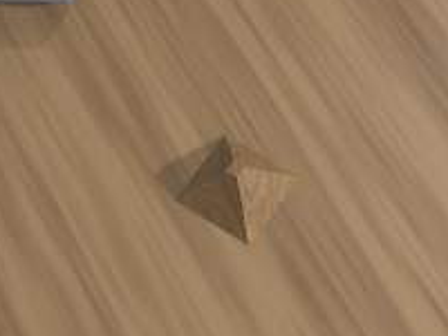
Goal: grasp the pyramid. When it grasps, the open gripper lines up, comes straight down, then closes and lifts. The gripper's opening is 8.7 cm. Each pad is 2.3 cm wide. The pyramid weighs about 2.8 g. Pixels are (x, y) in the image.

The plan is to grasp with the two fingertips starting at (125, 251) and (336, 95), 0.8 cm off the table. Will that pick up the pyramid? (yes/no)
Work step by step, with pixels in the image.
Way in: clear.
The fingers overlap it by 0.6 cm from their tips.
They meet a corner or a slope.
That's too steep for friction to hold.
Answer: no
